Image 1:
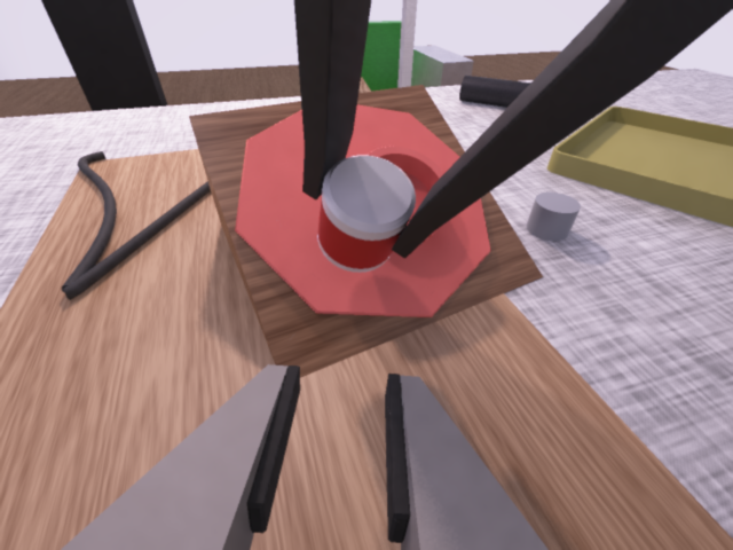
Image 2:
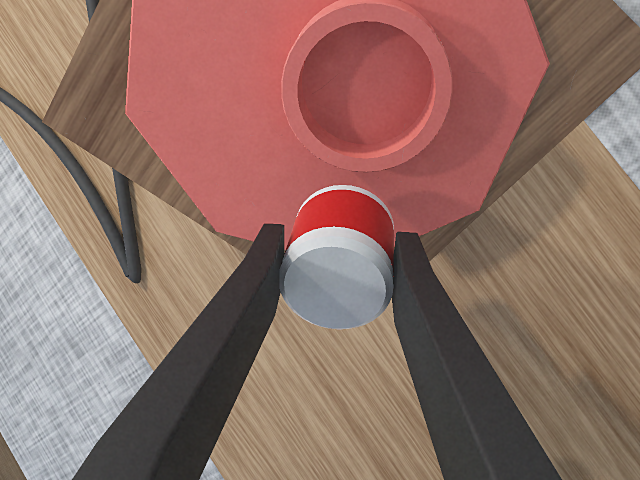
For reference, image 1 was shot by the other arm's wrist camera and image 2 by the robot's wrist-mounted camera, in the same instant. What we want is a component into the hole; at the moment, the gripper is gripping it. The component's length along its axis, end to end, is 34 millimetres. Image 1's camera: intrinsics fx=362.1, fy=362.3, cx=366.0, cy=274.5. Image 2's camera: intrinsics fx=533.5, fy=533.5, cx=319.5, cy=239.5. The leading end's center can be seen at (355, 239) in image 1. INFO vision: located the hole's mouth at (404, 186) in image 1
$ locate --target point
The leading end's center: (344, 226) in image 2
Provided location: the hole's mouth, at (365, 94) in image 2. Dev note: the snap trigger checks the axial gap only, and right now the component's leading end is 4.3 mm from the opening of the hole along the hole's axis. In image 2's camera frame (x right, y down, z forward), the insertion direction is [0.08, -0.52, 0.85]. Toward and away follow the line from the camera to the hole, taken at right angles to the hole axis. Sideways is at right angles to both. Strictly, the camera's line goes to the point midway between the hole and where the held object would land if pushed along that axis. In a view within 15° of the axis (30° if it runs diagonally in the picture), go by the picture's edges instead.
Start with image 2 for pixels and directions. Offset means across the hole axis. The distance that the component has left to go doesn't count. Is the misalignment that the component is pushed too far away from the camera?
Yes

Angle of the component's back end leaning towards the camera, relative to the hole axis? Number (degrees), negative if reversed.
-1

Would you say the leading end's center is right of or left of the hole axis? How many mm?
Left, 3.5 mm

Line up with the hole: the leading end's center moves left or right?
Right

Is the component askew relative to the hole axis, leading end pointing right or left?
Right

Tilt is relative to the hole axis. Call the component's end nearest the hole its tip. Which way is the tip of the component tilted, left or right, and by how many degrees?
Right, 2 degrees
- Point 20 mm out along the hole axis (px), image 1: (419, 157)
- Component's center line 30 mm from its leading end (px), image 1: (369, 196)
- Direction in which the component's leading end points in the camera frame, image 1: [-0.18, 0.41, 0.89]
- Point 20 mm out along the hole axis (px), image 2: (364, 116)
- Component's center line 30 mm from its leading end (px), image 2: (335, 280)
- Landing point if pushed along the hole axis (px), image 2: (345, 219)
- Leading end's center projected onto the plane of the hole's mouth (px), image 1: (353, 244)

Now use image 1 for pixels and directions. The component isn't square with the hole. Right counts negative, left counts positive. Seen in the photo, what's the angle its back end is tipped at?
2°

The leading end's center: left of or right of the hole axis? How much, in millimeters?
Left, 9.9 mm

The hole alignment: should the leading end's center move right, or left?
Right
